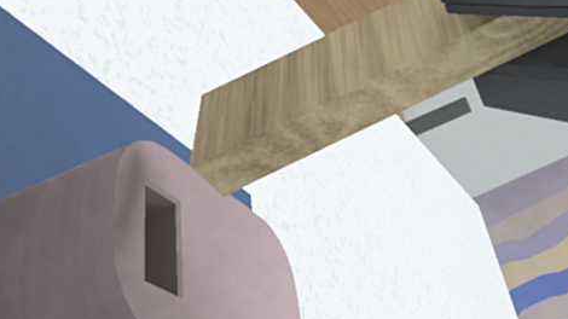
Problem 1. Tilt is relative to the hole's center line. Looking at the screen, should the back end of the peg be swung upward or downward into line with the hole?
downward
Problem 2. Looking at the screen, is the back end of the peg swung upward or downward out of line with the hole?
upward
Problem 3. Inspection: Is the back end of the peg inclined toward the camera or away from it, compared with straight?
The back end is inclined 3° toward the camera.
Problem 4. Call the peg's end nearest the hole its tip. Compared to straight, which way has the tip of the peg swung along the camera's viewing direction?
Away from the camera
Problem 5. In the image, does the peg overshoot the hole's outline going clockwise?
Yes.
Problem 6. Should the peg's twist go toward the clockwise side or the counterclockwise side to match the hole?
counterclockwise
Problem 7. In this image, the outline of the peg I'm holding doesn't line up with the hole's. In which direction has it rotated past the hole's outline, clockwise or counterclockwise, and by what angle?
Clockwise, 13°.
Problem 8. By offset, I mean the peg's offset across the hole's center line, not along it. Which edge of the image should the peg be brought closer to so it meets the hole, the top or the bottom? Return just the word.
bottom
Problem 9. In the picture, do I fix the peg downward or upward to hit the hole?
Fix it downward in the picture.
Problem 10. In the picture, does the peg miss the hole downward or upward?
It misses upward in the picture.
